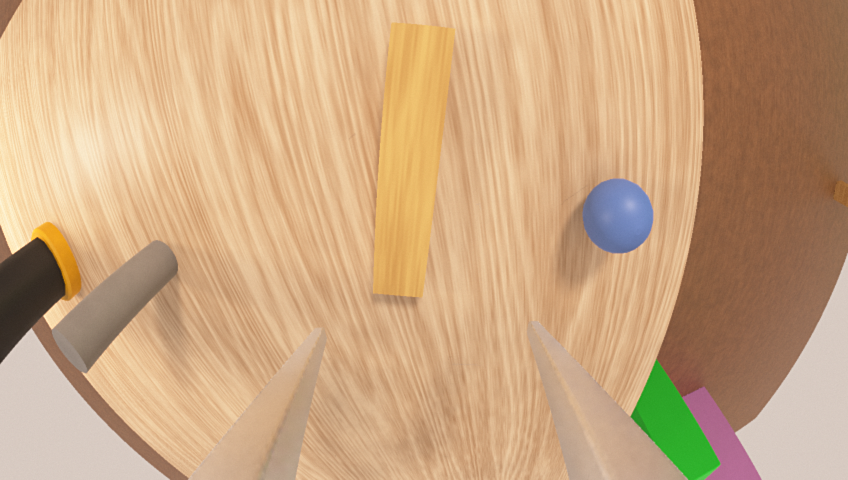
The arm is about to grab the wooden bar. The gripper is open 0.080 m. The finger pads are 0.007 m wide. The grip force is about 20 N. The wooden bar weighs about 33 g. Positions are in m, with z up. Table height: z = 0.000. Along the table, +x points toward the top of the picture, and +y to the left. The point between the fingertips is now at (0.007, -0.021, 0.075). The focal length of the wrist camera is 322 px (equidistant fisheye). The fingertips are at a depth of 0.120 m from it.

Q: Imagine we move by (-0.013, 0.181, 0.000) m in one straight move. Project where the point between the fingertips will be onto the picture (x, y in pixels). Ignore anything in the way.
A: (117, 323)

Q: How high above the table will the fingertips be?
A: 0.075 m

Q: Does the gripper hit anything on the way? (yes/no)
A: yes
